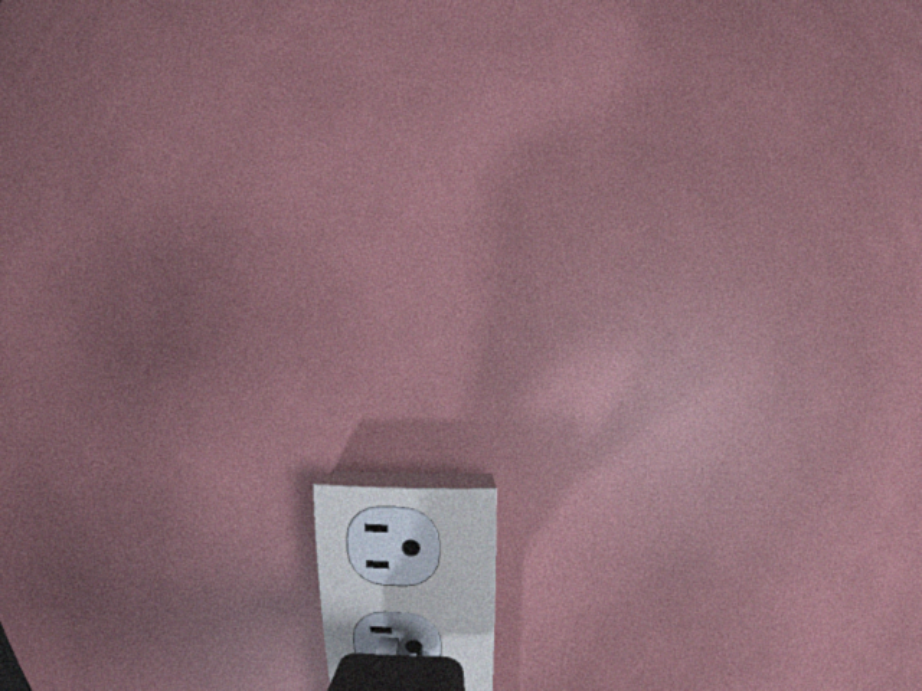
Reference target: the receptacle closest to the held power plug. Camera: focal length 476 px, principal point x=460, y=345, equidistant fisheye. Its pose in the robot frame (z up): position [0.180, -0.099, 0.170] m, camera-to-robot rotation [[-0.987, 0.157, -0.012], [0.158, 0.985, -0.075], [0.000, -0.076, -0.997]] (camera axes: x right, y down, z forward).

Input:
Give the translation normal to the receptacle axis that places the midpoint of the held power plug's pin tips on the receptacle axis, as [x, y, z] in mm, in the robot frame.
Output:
[3.0, -2.1, 0.0]
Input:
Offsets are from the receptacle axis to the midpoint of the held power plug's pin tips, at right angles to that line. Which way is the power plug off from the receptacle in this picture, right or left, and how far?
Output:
Right, 3.6 mm
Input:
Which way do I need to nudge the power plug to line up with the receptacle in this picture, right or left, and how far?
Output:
Left, 3.6 mm
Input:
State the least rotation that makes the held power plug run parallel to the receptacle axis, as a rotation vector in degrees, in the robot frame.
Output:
[-2, 2, 0]
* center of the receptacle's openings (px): x=396, y=645
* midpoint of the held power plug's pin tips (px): x=405, y=654
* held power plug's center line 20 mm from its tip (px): x=400, y=686
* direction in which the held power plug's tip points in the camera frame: [-0.03, 0.12, 0.99]
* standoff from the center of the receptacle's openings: 3.1 mm
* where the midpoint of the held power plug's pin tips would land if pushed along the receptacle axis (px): x=406, y=650
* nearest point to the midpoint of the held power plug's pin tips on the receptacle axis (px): x=395, y=650
